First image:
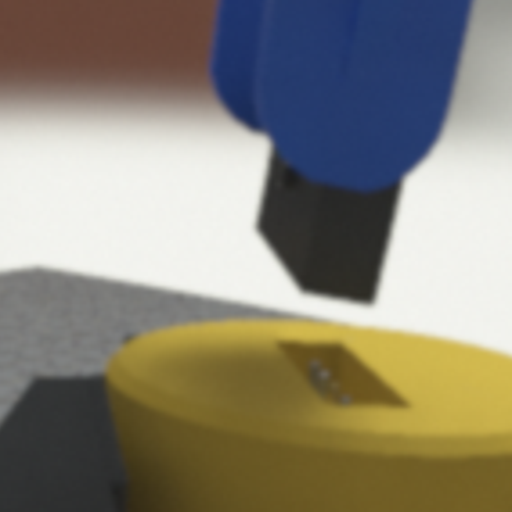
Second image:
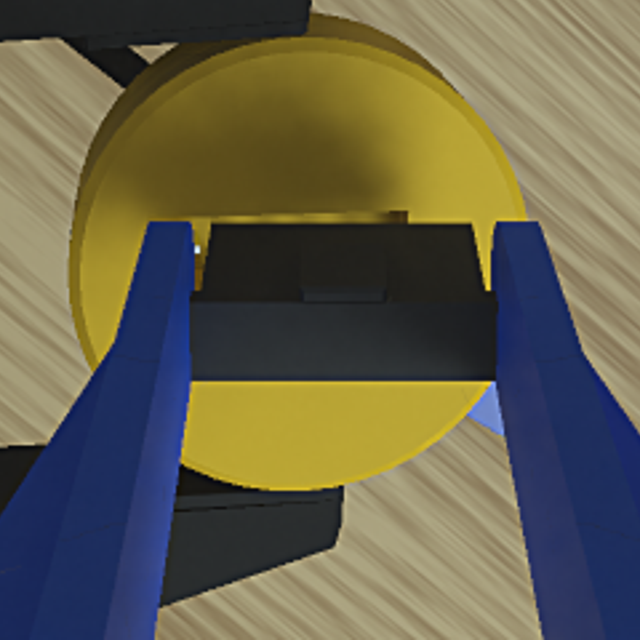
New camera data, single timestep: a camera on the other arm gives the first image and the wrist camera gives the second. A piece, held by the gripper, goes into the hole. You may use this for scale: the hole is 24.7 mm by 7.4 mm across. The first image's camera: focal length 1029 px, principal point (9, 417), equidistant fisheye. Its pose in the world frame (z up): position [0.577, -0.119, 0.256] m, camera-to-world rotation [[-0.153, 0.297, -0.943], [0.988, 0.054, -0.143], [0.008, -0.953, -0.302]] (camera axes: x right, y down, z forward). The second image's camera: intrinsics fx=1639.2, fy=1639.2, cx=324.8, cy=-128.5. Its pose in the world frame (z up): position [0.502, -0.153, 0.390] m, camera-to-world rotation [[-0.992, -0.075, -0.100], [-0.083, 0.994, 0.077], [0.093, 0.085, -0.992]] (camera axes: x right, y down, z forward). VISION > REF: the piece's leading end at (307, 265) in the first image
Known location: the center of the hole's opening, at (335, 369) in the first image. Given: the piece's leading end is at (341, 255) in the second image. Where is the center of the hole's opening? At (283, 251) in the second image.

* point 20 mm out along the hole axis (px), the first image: (350, 148)
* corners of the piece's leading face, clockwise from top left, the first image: (253, 231), (314, 242), (374, 308), (298, 294)
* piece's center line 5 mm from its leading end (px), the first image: (318, 213)
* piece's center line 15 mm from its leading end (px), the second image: (343, 335)
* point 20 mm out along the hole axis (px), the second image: (304, 324)
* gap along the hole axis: 9 mm
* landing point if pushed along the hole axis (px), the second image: (330, 226)
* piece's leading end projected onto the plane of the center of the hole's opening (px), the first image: (300, 357)
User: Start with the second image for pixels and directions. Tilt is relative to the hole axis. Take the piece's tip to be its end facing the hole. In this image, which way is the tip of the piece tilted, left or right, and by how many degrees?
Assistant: Right, 9 degrees
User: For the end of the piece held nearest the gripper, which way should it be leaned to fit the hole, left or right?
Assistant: right
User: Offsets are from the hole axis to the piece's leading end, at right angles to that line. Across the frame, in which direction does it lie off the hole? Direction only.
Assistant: right
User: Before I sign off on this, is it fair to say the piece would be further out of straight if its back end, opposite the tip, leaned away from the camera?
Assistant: Yes
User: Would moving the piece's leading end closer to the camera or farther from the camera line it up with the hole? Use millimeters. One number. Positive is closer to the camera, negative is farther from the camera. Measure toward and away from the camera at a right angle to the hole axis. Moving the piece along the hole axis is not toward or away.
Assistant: -1
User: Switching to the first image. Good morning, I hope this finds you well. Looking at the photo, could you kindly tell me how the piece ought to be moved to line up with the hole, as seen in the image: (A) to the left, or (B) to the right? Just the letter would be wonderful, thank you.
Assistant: B
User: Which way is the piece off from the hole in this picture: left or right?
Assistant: left
